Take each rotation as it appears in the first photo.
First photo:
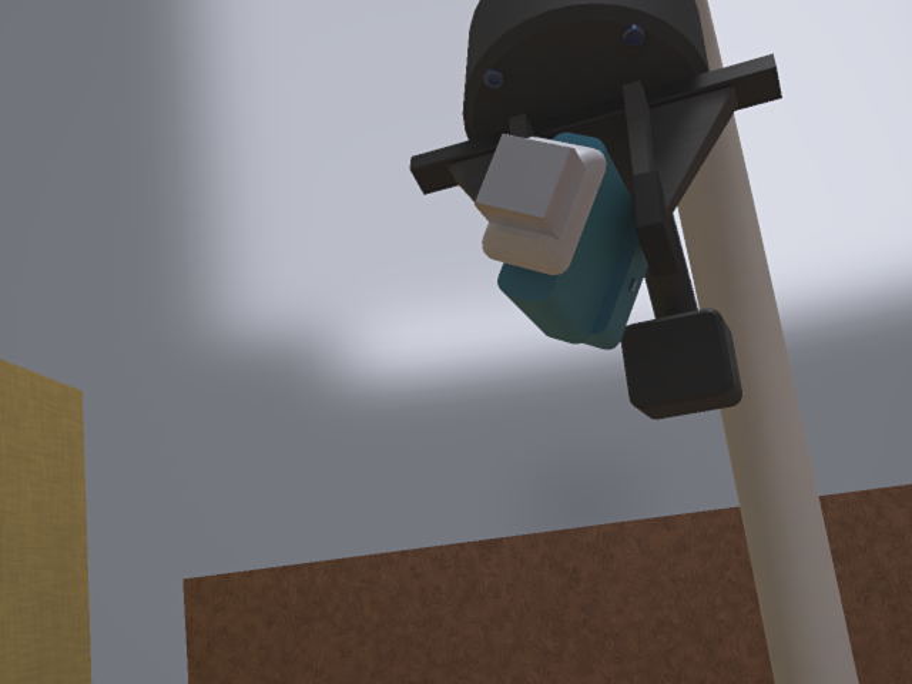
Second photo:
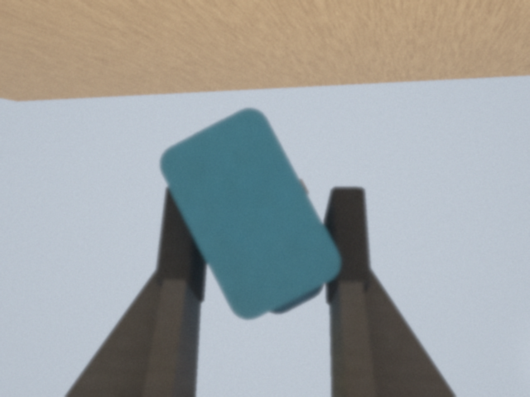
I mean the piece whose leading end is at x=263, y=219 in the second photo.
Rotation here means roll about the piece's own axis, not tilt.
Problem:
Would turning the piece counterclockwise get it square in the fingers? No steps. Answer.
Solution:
yes
